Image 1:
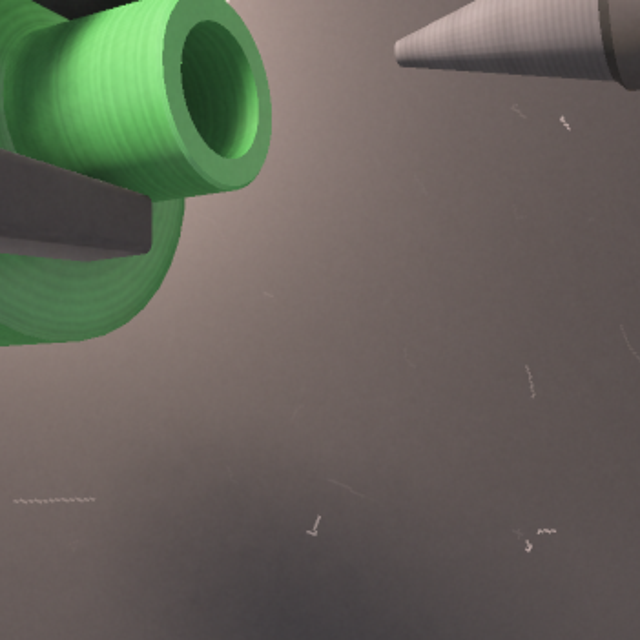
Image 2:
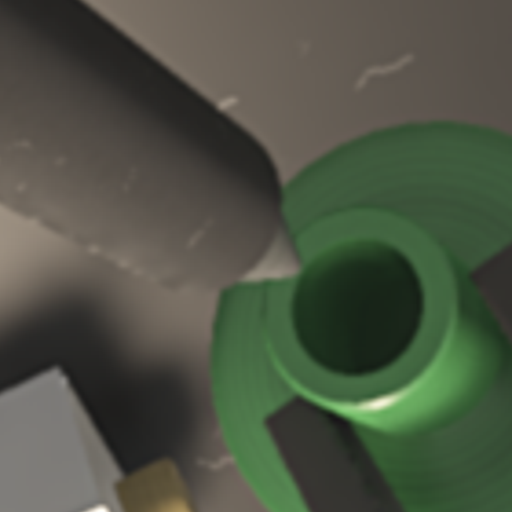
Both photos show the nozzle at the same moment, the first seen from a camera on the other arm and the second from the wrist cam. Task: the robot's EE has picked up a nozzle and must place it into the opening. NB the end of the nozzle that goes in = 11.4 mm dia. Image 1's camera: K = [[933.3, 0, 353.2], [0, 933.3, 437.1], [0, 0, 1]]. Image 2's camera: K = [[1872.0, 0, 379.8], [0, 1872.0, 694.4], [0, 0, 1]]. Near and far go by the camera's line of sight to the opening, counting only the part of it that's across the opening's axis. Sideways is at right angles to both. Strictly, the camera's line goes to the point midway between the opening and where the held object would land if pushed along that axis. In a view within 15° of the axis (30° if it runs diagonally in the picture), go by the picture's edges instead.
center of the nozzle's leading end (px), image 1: (399, 53)
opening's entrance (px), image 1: (222, 91)
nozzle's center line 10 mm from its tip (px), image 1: (503, 32)
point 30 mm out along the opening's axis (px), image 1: (502, 32)
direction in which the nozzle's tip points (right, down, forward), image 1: [-0.89, 0.00, 0.46]
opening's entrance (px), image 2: (356, 306)
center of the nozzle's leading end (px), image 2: (288, 263)
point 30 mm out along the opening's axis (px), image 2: (248, 237)
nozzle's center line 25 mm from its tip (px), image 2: (177, 191)
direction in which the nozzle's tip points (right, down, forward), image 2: [0.28, -0.01, 0.96]
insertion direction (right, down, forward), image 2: [0.28, -0.01, 0.96]
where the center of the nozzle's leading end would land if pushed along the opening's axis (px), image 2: (356, 306)
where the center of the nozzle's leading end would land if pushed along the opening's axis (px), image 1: (222, 91)
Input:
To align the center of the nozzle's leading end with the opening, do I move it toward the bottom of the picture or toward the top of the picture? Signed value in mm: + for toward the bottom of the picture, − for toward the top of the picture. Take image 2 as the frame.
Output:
0.0
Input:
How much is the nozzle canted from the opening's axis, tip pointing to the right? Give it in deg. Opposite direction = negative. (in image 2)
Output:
0
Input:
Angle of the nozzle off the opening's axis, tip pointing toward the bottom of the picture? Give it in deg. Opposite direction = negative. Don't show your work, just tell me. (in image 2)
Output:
0
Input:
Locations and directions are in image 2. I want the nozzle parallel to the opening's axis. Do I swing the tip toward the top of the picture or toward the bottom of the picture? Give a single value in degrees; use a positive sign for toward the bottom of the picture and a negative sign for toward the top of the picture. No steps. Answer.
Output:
0
